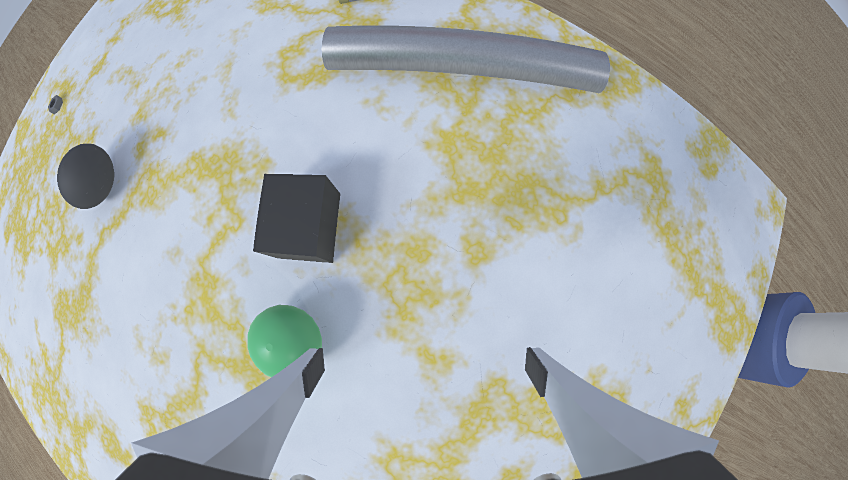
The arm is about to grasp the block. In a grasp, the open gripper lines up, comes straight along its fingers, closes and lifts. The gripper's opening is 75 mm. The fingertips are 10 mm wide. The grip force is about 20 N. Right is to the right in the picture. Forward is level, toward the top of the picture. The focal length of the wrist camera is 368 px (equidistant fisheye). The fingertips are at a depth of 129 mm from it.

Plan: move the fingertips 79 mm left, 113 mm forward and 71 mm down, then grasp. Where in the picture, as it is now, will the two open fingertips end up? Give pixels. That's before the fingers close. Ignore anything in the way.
[246, 153] and [357, 147]

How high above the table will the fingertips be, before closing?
30 mm

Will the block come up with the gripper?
No

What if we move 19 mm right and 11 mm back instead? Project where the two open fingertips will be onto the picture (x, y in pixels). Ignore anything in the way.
[375, 390] and [572, 382]

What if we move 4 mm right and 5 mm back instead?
[333, 372] and [534, 370]

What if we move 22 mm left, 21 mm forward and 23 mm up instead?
[242, 300] and [475, 304]

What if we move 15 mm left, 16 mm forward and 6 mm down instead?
[292, 315] and [484, 317]

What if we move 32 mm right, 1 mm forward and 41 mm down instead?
[413, 345] and [564, 339]

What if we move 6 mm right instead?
[339, 360] and [540, 357]

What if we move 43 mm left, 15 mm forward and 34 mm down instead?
[259, 311] and [412, 316]
